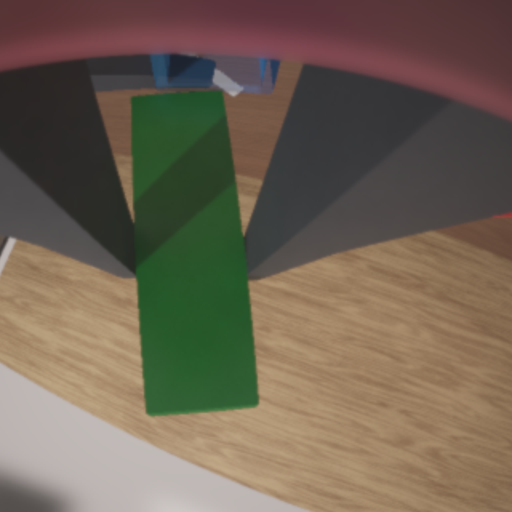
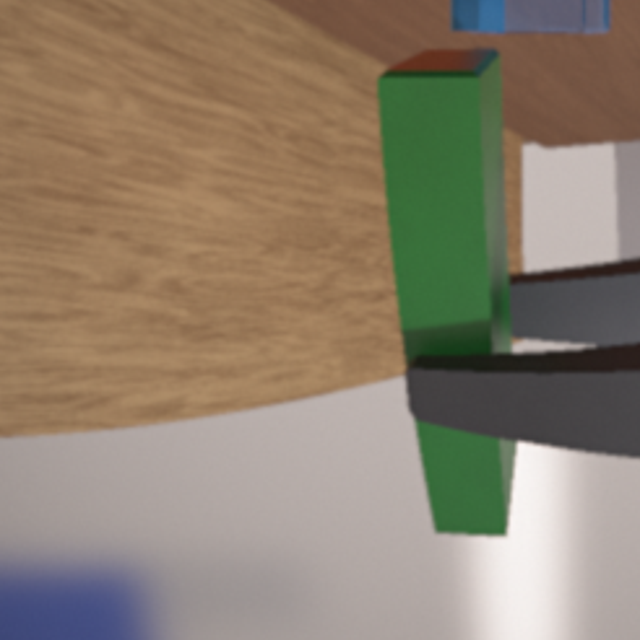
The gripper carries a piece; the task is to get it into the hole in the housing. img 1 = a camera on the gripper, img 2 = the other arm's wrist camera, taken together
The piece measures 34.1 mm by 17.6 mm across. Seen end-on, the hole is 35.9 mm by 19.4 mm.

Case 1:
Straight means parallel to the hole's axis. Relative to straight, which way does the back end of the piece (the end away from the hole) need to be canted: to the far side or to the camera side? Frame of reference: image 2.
Camera side
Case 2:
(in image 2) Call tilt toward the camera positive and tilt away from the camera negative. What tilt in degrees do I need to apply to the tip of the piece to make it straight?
-6°
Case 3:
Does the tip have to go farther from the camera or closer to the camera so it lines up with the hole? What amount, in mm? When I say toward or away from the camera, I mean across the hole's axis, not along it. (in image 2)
farther, 12 mm
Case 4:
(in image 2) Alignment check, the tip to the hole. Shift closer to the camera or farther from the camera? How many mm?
farther, 12 mm
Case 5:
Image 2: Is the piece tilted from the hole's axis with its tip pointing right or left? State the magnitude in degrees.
left, 1°
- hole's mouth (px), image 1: [215, 67]
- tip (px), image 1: [177, 104]
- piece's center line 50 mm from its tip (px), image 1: [186, 218]
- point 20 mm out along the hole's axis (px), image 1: [216, 108]
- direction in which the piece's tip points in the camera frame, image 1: [-0.08, -0.99, 0.11]
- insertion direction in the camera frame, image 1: [0.02, -0.99, 0.11]
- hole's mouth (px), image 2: [538, 32]
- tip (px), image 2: [446, 57]
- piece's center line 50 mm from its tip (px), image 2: [459, 290]
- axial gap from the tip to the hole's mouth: 5 mm
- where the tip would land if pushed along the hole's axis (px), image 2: [445, 32]
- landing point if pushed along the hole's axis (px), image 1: [177, 95]
